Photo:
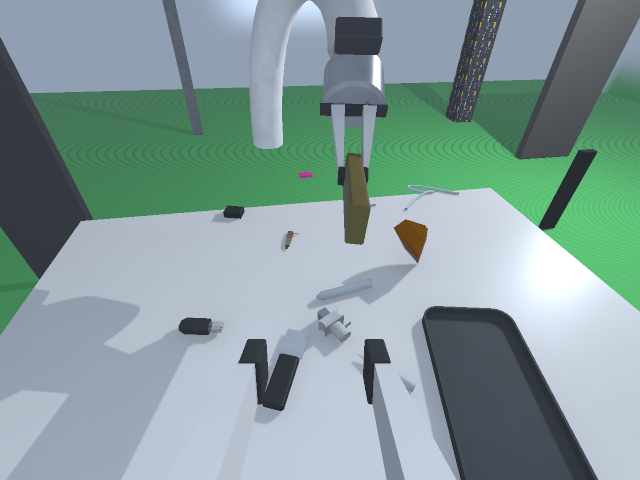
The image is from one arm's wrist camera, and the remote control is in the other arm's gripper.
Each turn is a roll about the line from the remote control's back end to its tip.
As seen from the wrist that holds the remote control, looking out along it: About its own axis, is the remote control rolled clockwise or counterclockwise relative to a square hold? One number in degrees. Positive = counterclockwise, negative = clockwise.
4
